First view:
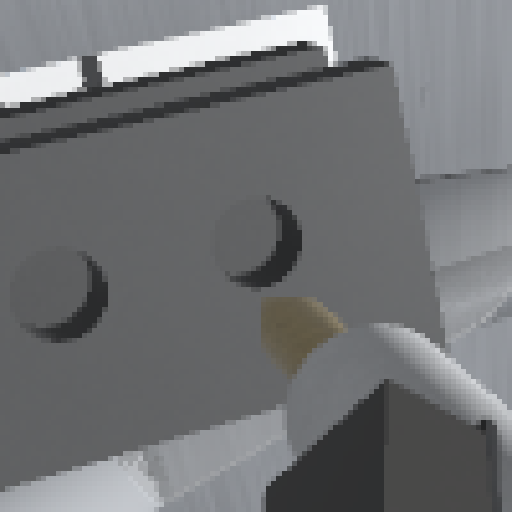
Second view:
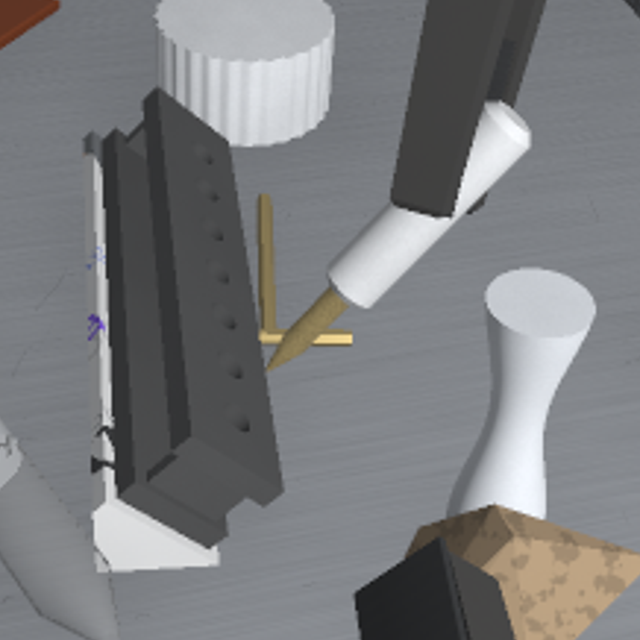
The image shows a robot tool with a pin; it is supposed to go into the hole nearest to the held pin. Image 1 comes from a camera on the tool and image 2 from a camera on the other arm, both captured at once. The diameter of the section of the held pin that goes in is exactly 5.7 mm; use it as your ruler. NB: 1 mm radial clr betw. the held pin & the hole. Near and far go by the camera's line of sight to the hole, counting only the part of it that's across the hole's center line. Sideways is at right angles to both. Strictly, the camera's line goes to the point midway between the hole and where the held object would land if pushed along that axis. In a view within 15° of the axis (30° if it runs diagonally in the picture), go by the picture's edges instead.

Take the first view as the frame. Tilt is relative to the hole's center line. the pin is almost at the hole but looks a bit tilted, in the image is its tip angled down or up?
its tip is angled up.

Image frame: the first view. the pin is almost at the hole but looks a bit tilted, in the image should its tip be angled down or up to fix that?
its tip should be angled down.

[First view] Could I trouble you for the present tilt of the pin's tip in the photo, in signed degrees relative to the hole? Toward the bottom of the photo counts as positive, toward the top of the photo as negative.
-5.5°

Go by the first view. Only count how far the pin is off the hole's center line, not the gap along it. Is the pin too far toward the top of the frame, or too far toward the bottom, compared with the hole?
Too far toward the bottom

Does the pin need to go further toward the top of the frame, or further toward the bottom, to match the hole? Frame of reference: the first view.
Further toward the top

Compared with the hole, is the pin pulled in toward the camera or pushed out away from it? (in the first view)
Pulled in

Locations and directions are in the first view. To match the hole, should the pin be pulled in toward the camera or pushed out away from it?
Pushed out
